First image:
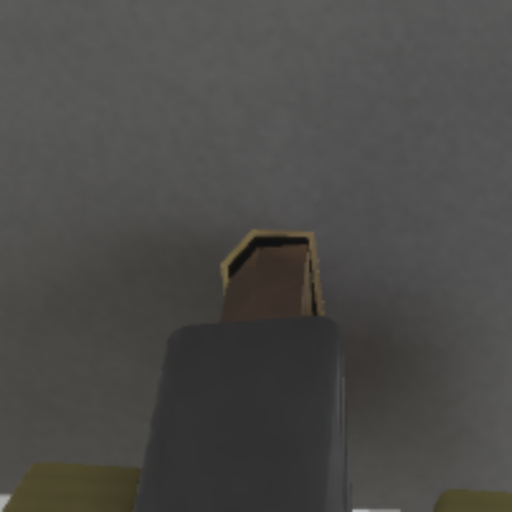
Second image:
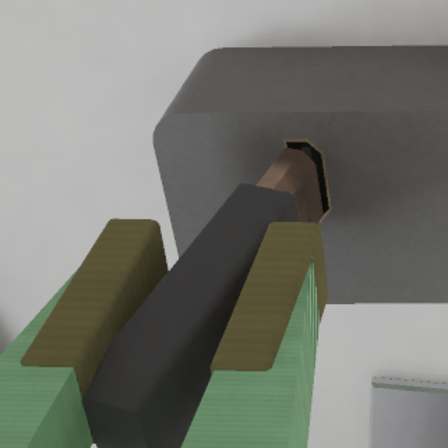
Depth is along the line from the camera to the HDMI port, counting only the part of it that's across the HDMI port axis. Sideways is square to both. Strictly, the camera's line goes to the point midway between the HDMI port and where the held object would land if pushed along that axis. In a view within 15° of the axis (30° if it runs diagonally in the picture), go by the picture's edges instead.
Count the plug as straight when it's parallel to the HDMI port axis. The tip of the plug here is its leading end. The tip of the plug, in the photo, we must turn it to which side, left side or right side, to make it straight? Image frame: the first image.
right
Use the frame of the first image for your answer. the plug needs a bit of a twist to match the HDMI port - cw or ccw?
ccw
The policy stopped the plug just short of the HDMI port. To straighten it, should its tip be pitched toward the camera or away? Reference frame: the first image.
Its tip should be pitched toward the camera.
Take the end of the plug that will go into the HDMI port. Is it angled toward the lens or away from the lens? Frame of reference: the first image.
Away from the lens
